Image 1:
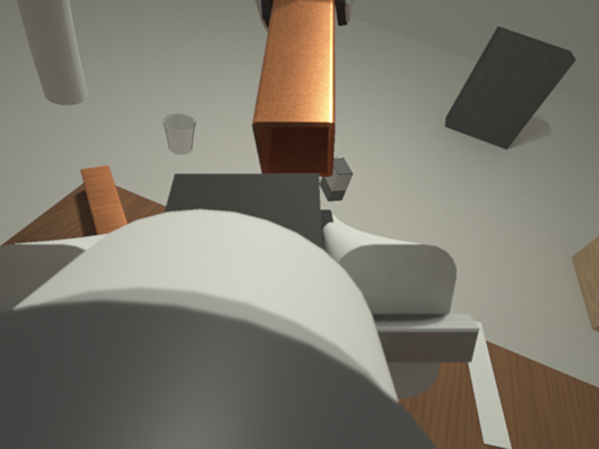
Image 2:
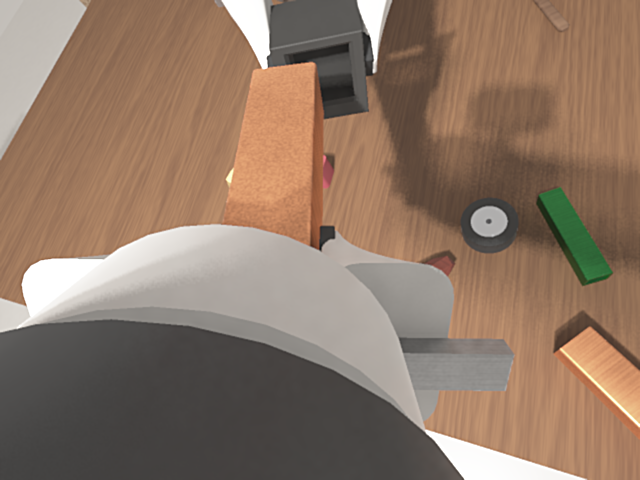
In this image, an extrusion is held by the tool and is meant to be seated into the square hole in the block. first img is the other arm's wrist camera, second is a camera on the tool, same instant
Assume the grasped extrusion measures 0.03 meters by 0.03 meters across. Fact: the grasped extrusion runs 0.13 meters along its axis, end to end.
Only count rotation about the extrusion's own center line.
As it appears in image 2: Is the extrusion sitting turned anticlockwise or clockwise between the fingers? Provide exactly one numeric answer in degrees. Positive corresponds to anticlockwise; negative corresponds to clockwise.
+8
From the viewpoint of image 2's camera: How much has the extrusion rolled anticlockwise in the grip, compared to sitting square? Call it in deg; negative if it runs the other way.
+8
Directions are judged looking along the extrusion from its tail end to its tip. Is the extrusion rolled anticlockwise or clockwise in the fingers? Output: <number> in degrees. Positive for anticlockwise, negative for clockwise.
+8
